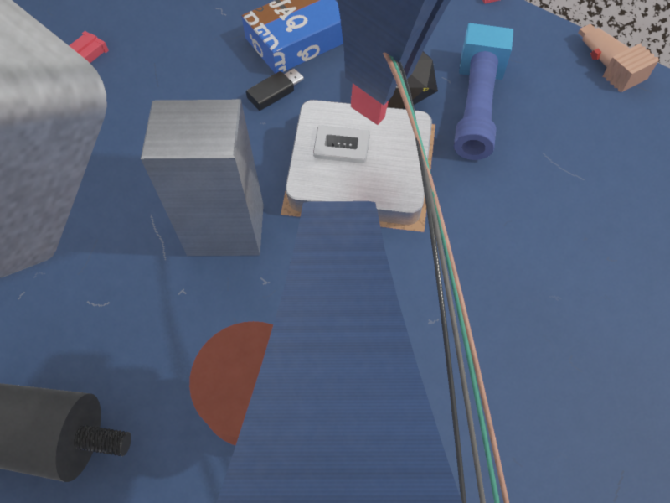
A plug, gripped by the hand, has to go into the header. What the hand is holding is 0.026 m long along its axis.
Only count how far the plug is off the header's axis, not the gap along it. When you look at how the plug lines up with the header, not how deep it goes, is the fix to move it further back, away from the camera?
Yes
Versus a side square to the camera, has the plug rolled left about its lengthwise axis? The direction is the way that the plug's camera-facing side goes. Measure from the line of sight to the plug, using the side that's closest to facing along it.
Yes
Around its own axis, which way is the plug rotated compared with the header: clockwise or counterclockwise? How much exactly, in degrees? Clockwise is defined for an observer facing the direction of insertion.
29.6° clockwise
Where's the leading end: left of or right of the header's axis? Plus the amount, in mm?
10.5 mm right
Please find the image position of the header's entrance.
(341, 141)
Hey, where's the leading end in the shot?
(367, 112)
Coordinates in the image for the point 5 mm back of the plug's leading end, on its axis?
(368, 104)
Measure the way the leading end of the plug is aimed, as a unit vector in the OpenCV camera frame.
[-0.03, 0.36, 0.93]
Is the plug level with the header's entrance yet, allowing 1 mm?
No
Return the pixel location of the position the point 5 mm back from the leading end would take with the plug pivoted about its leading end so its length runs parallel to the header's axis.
(367, 104)
